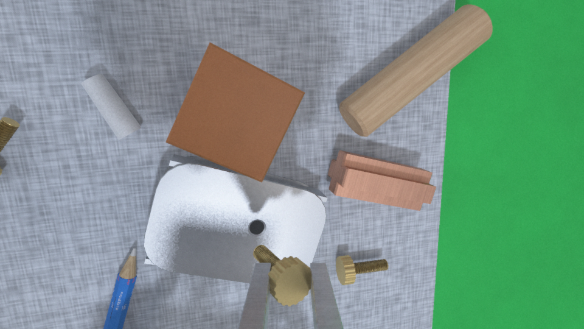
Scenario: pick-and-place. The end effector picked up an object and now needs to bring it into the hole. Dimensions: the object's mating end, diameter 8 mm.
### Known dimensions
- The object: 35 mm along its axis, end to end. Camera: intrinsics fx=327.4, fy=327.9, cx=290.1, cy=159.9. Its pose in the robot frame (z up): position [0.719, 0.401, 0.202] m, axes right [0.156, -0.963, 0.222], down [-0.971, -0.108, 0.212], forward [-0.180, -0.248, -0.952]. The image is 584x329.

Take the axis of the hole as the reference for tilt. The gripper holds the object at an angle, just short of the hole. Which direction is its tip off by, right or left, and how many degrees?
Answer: Left, 17 degrees
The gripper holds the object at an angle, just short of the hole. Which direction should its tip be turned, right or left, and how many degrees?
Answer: Right, 17 degrees
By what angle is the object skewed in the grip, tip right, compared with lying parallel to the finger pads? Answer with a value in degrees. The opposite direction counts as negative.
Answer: -30
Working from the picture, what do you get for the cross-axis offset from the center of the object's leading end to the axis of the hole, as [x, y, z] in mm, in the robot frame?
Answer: [0.6, -2.0, 0.0]
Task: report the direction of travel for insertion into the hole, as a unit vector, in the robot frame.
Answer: [0.00, 0.00, -1.00]
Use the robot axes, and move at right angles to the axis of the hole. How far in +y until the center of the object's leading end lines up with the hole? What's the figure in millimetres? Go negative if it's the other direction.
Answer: -2.0
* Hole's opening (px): x=257, y=228
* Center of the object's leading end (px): x=259, y=251
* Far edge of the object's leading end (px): x=261, y=258
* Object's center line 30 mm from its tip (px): x=289, y=279
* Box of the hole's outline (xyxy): [249, 221, 264, 235]
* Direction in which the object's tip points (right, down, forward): [-0.50, -0.17, 0.85]
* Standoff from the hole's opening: 28.3 mm
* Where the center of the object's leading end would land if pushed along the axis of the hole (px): x=253, y=228
